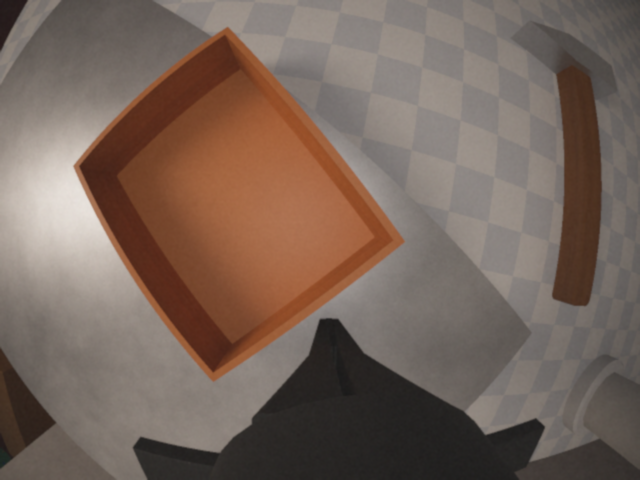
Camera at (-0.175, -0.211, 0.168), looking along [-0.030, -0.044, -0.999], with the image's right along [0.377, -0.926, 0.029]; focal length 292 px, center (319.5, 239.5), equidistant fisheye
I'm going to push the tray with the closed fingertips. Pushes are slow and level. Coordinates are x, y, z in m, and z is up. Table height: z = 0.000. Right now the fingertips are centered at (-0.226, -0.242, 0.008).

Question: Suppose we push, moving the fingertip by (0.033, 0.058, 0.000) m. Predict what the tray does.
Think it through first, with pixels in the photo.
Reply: The push goes from (328, 330) to (255, 239).
In the photo, it goes mostly up.
The center of mass is at (224, 199).
The push's line passes through the center of mass.
Pushing up, through the center of mass, slides it with almost no turn.
Answer: It slides along with almost no turn.

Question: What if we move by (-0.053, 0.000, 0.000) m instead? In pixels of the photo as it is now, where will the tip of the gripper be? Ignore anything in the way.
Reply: (296, 401)
